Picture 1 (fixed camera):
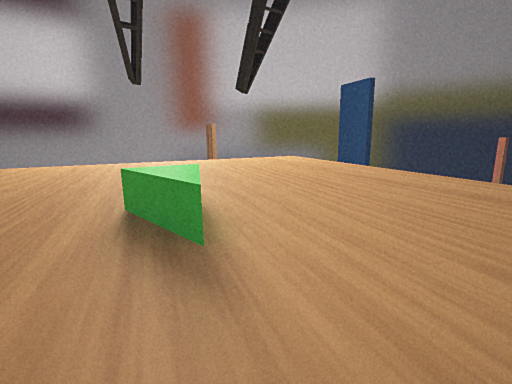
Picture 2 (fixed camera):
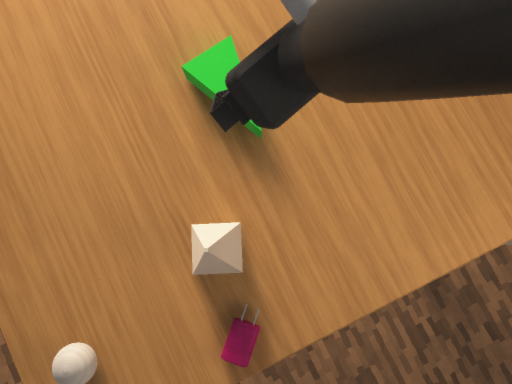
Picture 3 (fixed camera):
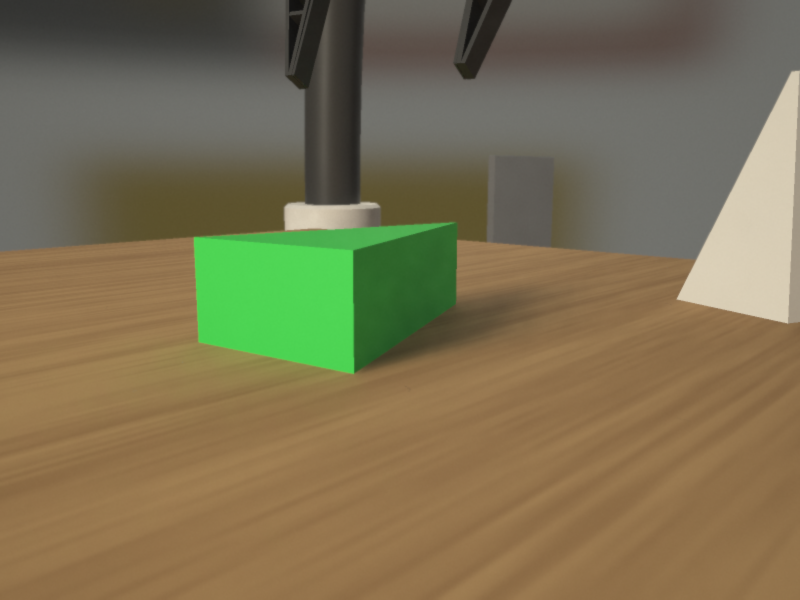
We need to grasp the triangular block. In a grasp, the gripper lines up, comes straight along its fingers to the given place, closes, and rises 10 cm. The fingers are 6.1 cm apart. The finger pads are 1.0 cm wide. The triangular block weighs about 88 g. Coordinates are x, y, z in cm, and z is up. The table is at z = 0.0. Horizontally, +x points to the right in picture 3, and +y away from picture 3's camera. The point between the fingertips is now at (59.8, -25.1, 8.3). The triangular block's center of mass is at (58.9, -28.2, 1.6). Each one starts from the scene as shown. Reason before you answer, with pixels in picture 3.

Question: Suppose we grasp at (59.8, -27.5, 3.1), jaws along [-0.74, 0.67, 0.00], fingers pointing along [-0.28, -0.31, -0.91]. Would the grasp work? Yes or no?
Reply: Open fingertips: (310, 231) and (448, 243)
Their height above the table: 3.1 cm
Way in: clear.
The fingers overlap it by 0.4 cm from their tips.
They meet a corner or a slope.
That's too steep for friction to hold.
Answer: No

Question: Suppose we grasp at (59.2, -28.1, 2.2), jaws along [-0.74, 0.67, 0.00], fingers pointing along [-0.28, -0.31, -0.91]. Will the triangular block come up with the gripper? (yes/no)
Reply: Open fingertips: (292, 259) and (430, 277)
Their height above the table: 2.2 cm
Way in: clear.
The fingers overlap it by 1.4 cm from their tips.
Width at the pads: 4.0 cm
Once gripped, the pads press on it about 15° from head-on.
Weight: about 88 g
Center of mass: (345, 285)
The pads can hold that.
Answer: yes

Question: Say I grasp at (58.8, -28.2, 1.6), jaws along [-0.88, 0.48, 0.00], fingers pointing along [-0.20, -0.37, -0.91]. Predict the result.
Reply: Open fingertips: (266, 278) and (429, 294)
Their height above the table: 1.6 cm
Way in: clear.
The fingers overlap it by 2.0 cm from their tips.
Width at the pads: 4.2 cm
Once gripped, the pads press on it about 15° from head-on.
Weight: about 88 g
Center of mass: (345, 285)
The pads can hold that.
Answer: It's held firmly, and lifts cleanly.
